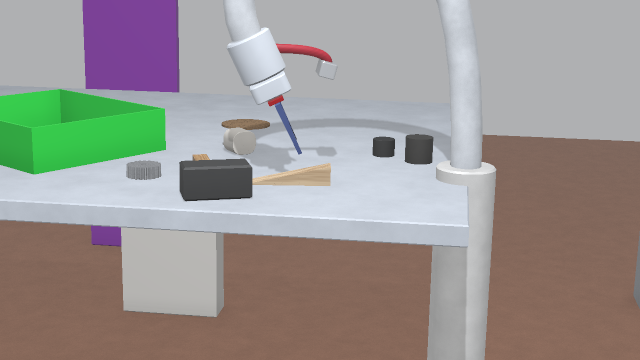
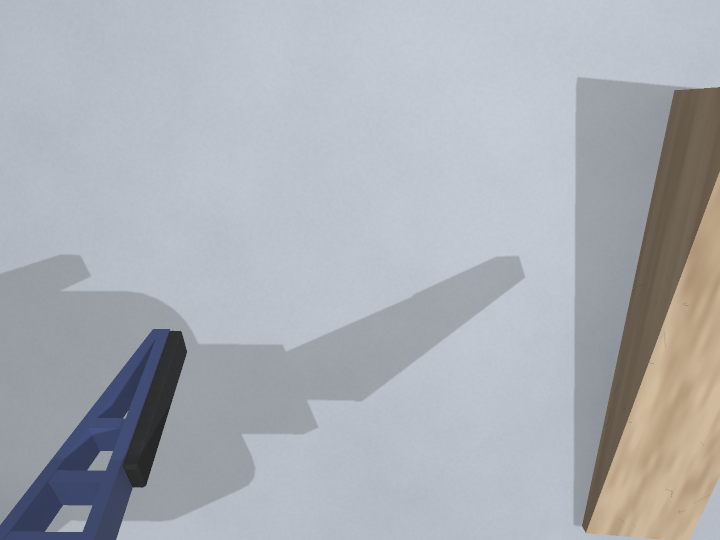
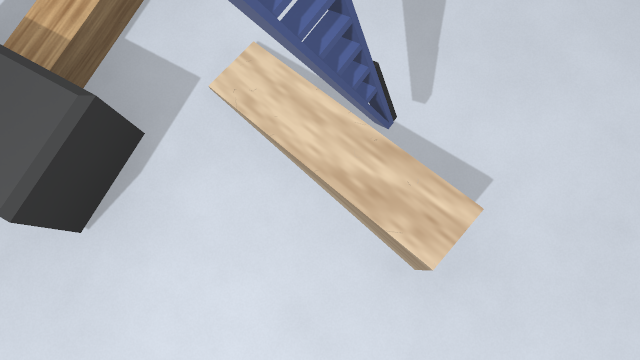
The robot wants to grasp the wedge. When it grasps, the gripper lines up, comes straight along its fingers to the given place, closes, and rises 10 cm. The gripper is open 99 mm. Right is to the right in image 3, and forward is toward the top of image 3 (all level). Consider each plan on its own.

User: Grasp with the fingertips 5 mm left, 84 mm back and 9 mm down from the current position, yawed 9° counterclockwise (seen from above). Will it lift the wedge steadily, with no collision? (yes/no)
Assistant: no

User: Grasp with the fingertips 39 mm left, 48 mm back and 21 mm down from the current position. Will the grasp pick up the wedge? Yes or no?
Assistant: No

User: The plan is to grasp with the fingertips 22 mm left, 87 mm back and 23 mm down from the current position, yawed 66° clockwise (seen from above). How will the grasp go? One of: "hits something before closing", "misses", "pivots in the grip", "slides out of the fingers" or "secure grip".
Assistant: slides out of the fingers

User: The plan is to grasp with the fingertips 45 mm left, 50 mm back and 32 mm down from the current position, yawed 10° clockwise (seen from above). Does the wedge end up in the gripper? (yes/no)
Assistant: yes

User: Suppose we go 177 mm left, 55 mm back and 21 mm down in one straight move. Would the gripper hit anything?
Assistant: Yes.

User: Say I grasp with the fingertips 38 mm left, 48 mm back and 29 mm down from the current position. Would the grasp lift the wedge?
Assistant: Yes.

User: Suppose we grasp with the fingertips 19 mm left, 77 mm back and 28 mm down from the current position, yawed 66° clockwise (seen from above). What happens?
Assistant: It slips out as the fingers close.

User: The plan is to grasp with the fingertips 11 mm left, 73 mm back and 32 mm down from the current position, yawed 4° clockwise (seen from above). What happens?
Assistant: It's held firmly, and lifts cleanly.

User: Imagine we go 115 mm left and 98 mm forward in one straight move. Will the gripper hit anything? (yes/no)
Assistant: no

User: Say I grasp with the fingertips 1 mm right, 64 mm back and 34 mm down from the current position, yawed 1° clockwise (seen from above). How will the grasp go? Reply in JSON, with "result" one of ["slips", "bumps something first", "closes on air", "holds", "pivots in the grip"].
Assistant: {"result": "holds"}

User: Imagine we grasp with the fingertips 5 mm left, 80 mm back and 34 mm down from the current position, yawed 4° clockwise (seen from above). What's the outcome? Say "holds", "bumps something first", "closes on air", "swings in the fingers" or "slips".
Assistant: holds

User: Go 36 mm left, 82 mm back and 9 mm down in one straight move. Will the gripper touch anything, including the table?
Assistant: No

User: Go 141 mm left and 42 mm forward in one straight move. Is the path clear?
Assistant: Yes.

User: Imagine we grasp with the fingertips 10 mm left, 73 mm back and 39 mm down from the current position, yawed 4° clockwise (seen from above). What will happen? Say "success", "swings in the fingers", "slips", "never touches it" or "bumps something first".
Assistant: success
